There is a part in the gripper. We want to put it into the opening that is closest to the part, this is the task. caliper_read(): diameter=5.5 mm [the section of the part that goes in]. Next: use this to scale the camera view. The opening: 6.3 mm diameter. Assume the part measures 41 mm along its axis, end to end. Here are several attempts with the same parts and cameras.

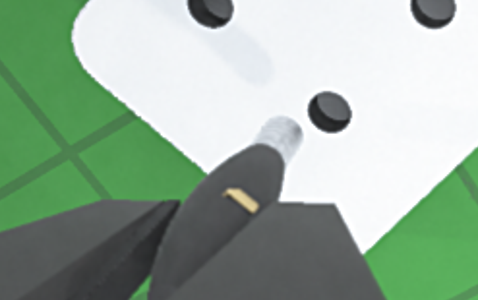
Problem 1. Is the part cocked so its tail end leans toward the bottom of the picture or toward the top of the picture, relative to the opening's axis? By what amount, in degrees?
down, 3.9°
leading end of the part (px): [283, 133]
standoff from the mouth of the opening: 9 mm

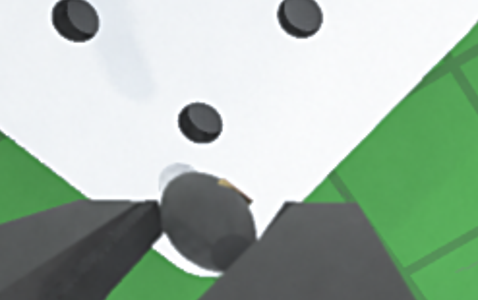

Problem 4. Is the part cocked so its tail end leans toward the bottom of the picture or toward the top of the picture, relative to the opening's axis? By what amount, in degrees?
up, 7.5°
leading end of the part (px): [179, 182]
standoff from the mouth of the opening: 13 mm

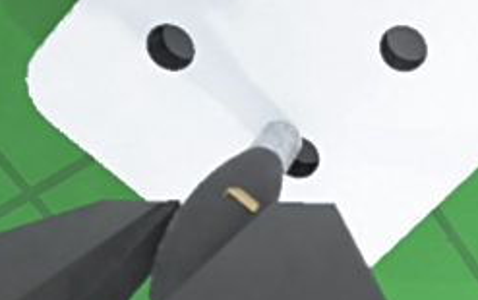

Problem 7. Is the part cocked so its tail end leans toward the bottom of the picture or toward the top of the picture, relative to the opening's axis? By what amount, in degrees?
down, 2.0°
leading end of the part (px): [281, 138]
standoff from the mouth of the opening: 0 mm
